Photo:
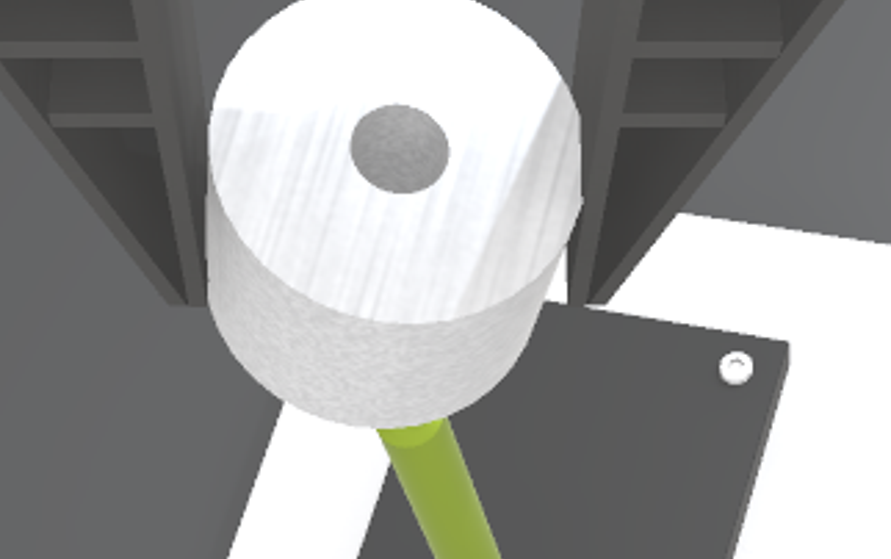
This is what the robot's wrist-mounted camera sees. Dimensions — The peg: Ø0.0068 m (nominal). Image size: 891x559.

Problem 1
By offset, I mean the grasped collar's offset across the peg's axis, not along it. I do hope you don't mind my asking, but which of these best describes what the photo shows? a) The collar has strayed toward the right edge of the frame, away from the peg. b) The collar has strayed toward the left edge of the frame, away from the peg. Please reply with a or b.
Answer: a
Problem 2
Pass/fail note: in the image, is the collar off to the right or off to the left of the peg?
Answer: Off to the right
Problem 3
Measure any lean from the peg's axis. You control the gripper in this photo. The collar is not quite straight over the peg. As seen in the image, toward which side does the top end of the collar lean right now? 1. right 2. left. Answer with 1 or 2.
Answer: 1
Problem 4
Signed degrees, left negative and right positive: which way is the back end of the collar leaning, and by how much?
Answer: +16°
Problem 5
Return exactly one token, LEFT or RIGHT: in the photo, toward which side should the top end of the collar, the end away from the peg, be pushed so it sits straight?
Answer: LEFT
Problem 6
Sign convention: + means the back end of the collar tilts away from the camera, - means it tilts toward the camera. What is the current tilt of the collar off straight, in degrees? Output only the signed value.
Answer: -11
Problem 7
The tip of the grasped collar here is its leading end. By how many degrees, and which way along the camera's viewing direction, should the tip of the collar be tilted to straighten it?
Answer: 11° toward the camera
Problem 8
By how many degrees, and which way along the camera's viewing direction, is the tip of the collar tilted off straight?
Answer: 11° away from the camera
